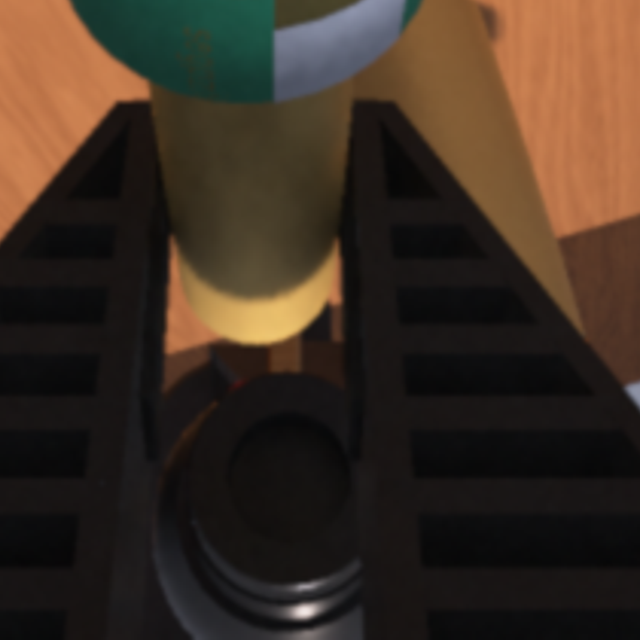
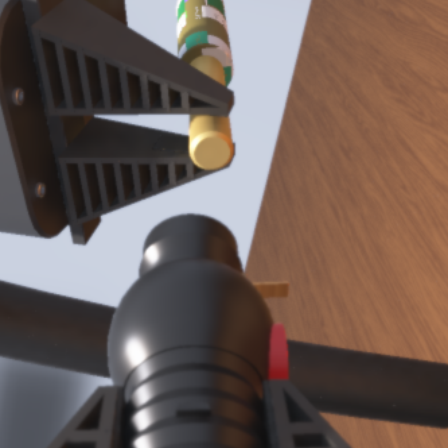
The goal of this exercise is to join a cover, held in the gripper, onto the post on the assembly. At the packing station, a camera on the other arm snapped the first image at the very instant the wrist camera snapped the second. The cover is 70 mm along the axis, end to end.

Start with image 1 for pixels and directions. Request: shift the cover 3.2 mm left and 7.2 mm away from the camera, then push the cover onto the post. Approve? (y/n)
Yes. It's already straight, so go ahead.
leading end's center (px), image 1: (289, 475)
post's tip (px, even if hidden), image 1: (256, 268)
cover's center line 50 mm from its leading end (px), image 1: (286, 547)
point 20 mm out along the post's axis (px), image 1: (258, 331)
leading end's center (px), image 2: (190, 251)
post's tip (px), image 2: (211, 152)
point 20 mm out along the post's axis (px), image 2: (214, 188)
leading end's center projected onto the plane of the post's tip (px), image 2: (187, 145)
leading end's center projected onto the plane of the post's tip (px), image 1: (294, 352)
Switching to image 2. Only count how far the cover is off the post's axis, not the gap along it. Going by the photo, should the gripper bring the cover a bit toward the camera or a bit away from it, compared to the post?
A bit away from the camera, 3.2 mm.
